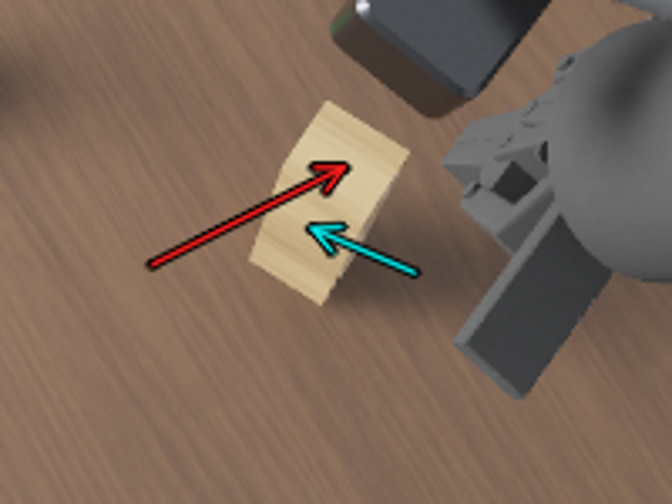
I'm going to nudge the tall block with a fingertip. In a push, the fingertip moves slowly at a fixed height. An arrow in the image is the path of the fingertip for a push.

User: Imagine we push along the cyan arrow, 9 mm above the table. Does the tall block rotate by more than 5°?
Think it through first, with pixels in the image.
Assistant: The push goes from (415, 273) to (312, 228).
In the image, it goes mostly left.
The center of mass is at (324, 209). Projected to the push's height, it's at (307, 246).
The push's line passes above the center of mass.
Pushing left, above the center of mass, turns it counterclockwise.
Answer: Yes
